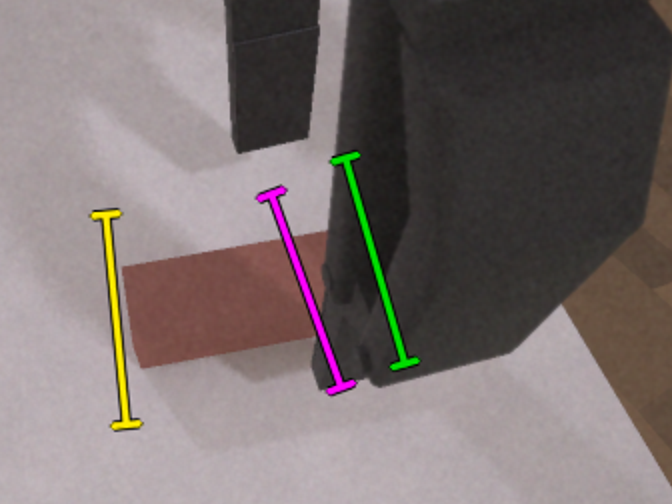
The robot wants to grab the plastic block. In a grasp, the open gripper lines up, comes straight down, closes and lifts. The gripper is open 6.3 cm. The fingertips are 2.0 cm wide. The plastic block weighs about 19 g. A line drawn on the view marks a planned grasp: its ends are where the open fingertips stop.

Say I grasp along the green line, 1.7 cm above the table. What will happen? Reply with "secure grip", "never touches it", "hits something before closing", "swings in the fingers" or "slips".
never touches it
